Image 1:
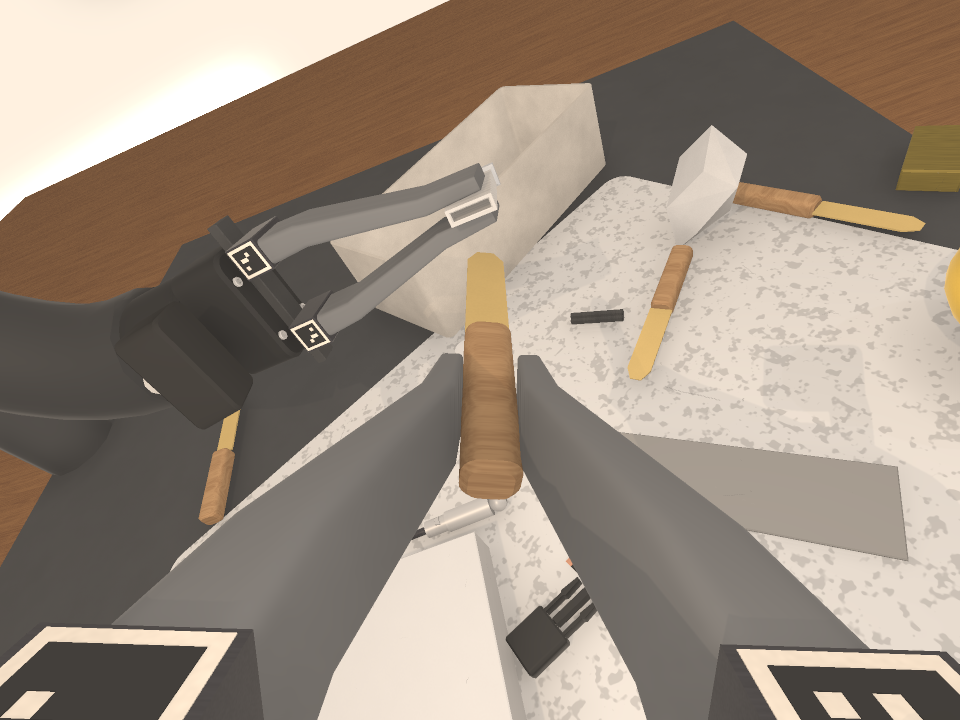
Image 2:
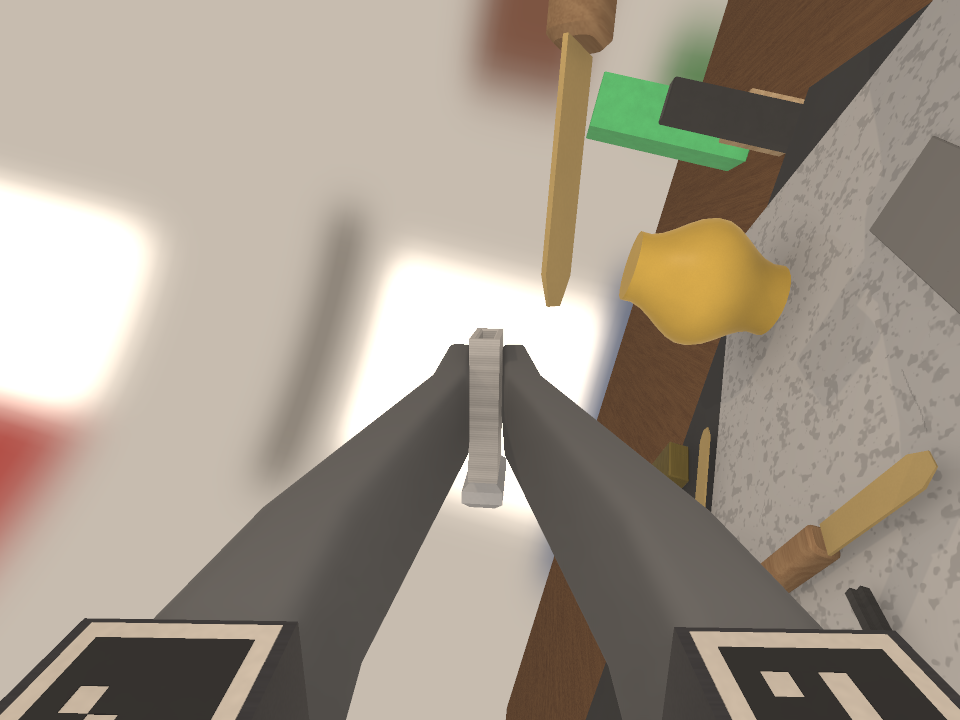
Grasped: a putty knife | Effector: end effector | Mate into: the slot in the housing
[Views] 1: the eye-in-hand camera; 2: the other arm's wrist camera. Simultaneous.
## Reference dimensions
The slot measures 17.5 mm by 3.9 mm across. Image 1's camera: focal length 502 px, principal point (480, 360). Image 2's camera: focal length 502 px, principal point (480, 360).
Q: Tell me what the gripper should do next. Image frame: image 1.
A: Swing the putty knife's rear end 3.0 degrees nearer to the camera, pivoting on its tip. Twist it 28.2 degrees anticlockwise, as seen from its rear end. Move the putty knife 7.1 mm to the left and 15.6 mm nearer to the camera. Then push it straight in.

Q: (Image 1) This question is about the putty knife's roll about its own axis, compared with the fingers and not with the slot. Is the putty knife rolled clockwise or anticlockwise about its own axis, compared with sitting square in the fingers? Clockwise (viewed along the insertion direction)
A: Clockwise

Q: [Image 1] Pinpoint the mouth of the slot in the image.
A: (470, 210)

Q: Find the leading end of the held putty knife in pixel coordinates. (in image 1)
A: (485, 253)

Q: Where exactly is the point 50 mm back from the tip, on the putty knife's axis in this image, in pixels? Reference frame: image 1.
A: (486, 316)

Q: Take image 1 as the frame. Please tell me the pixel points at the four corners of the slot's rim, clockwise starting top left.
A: (450, 214), (488, 198), (491, 207), (453, 222)

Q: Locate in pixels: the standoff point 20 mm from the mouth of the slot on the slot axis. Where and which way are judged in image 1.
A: (469, 227)

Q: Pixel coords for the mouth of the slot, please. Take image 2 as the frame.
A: (487, 333)

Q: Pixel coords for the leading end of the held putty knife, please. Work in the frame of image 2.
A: (553, 306)

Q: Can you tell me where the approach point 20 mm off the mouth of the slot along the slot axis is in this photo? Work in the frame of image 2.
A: (488, 257)

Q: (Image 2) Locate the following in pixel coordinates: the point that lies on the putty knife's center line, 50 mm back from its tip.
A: (573, 99)

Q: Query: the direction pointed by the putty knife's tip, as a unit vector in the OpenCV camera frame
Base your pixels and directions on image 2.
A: [-0.07, 0.98, 0.20]

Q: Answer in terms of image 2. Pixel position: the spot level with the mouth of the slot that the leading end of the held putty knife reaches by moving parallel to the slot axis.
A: (552, 335)

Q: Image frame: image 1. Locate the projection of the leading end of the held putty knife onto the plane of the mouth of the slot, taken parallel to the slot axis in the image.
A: (485, 246)
